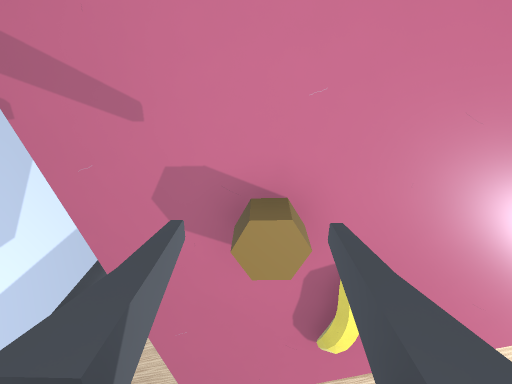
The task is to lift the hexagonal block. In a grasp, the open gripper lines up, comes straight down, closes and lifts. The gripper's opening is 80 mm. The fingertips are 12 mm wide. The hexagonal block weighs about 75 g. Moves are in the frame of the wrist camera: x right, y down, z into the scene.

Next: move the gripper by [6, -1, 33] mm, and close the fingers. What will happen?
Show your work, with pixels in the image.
Open fingertips: [205, 220] and [324, 222]
Their height above the table: 40 mm
Way in: clear.
Between the pads: nothing. They close 3 mm short of it.
Answer: The fingers miss it, and close on air.
